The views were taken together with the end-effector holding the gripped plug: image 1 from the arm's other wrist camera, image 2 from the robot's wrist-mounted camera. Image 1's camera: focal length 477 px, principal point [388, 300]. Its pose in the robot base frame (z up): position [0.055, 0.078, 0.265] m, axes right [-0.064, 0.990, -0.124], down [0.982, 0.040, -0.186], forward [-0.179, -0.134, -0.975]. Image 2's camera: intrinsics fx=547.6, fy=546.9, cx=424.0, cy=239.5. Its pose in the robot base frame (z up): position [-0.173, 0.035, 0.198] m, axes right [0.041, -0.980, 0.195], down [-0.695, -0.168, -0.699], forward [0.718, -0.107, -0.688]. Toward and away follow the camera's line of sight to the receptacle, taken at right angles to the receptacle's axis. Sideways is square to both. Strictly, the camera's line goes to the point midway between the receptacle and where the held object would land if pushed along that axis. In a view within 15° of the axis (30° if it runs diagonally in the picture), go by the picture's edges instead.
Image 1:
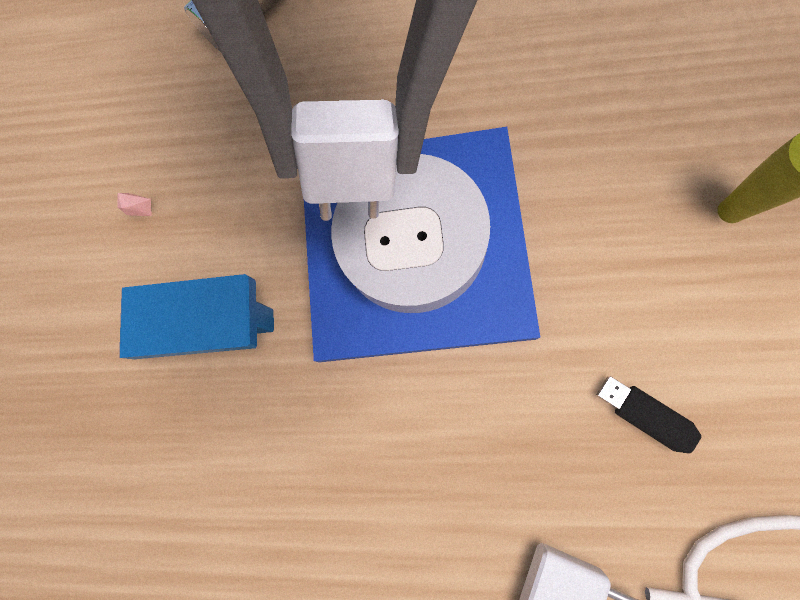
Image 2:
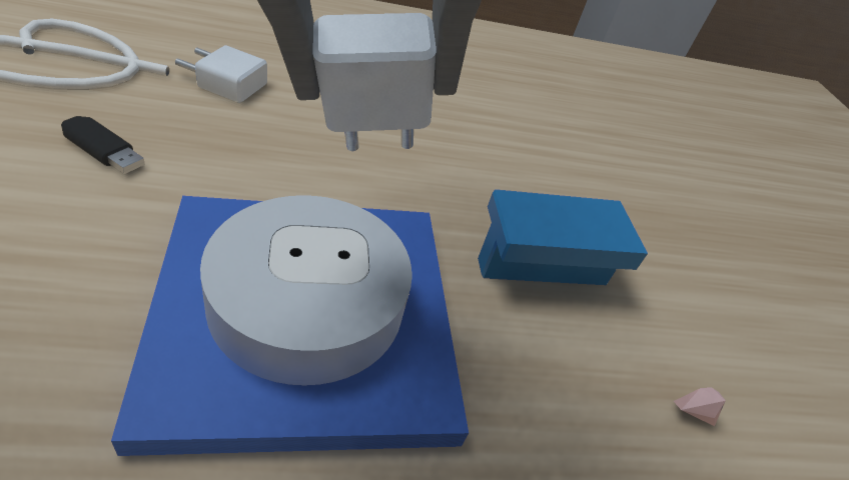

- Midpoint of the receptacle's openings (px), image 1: [403, 238]
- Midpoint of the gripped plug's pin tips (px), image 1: [349, 216]
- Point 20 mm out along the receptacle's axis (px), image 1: [399, 225]
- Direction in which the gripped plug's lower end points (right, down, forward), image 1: [-0.04, 0.47, 0.88]
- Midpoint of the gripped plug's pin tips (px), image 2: [380, 146]
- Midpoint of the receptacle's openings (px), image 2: [320, 253]
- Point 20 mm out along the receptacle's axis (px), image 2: [323, 217]
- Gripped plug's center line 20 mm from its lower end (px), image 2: [378, 107]
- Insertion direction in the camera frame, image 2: [-0.20, 0.70, 0.69]
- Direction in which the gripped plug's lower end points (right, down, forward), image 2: [-0.04, 0.47, 0.88]
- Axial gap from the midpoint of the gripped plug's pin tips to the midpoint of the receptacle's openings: 51 mm
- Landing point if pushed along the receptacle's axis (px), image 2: [362, 246]
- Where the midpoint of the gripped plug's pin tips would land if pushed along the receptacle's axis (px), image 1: [370, 252]
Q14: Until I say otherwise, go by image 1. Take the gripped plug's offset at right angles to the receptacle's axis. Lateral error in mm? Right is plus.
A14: -18 mm
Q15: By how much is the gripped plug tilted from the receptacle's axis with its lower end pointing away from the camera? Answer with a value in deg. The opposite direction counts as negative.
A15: -13
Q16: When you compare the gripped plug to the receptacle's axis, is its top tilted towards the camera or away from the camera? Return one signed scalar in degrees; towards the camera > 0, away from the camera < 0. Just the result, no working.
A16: -13
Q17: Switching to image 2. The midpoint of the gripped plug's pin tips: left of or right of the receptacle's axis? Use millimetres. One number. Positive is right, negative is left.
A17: +17
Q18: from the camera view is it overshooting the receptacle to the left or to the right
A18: to the right
